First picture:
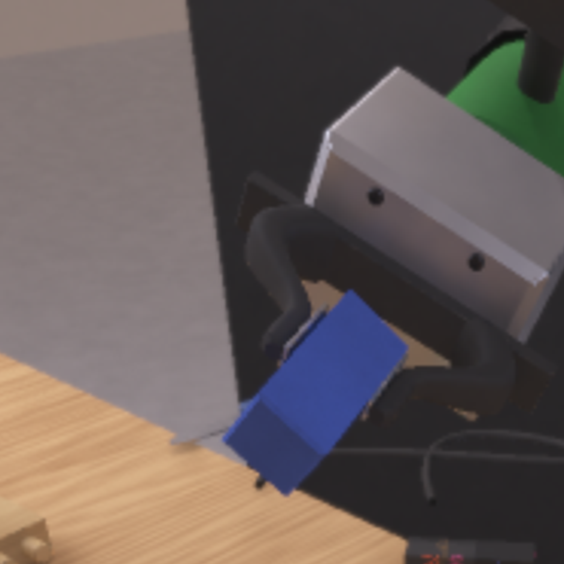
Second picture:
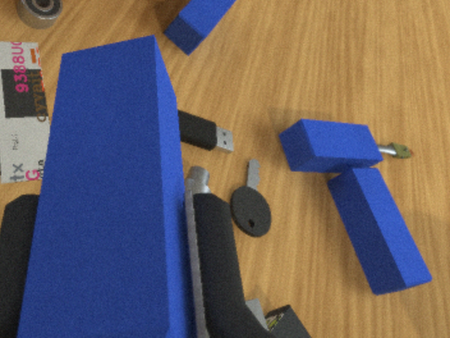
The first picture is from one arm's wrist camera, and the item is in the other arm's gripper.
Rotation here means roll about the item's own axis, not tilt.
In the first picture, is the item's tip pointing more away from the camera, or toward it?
Toward

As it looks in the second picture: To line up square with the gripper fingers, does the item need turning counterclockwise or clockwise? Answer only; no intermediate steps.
Clockwise

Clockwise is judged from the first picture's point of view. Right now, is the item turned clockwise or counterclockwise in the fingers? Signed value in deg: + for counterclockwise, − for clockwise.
-15
